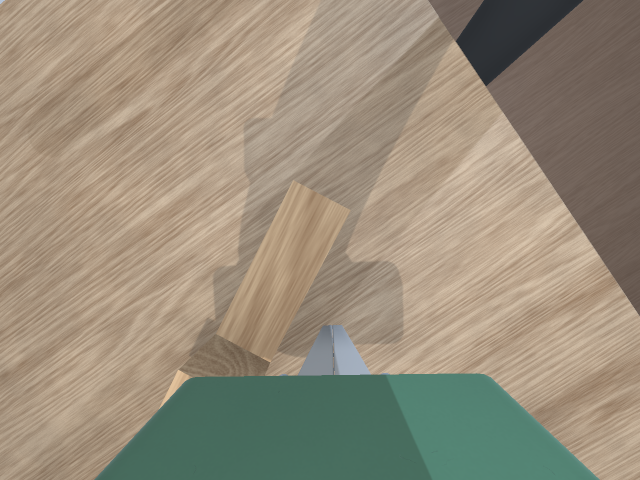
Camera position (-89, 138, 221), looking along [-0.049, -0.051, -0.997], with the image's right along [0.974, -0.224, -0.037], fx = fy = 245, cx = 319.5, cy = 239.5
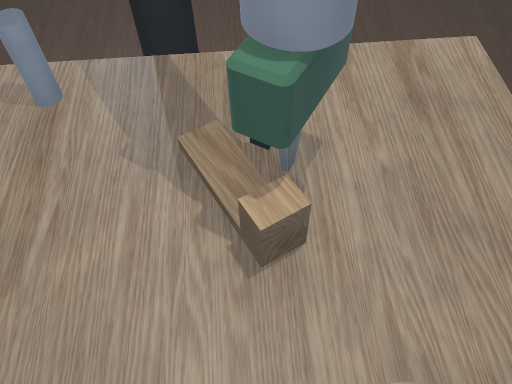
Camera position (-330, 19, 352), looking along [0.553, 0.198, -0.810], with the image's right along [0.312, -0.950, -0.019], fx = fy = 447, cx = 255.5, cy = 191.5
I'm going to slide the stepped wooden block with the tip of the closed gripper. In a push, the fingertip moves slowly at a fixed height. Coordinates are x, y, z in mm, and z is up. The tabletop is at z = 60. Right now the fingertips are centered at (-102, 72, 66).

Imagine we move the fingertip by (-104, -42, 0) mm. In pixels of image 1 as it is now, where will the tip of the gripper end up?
(197, 418)

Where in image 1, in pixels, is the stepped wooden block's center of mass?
(254, 324)

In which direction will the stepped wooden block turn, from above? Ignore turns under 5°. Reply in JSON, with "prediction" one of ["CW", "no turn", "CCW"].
{"prediction": "CW"}
